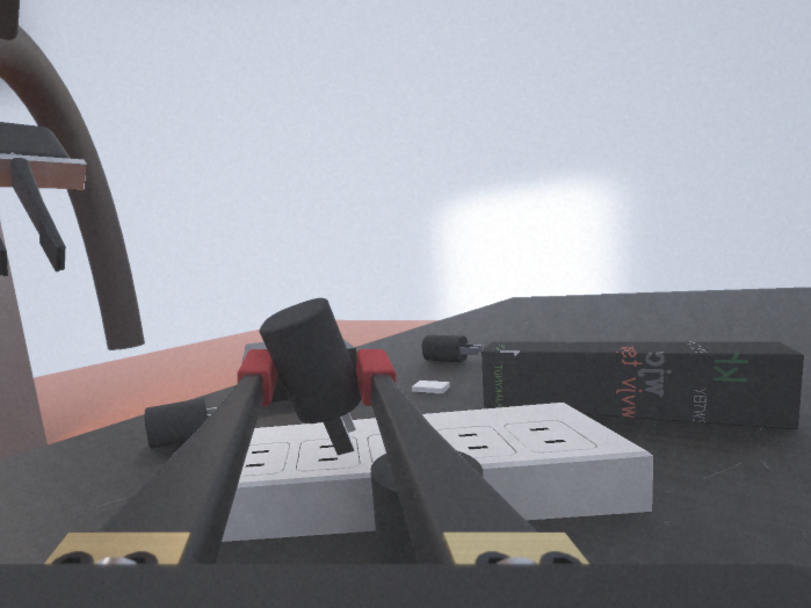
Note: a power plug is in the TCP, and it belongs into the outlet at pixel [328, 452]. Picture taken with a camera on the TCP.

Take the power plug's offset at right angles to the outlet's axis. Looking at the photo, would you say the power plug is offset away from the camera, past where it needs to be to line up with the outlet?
No
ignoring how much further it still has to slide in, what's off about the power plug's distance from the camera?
it's too close
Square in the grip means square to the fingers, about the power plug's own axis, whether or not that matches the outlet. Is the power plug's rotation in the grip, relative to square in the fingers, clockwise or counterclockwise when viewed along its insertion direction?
Clockwise
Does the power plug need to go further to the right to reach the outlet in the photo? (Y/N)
N
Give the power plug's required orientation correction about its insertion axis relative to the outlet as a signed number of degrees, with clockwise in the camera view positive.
-7°
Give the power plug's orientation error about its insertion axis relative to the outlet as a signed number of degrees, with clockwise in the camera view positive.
7°
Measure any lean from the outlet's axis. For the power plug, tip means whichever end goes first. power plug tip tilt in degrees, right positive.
16
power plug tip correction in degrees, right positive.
-16
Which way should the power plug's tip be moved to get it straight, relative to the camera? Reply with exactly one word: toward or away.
toward
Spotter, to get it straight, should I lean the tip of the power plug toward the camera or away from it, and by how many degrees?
Toward the camera, 10°
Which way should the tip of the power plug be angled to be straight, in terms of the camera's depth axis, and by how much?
Toward the camera, 10°
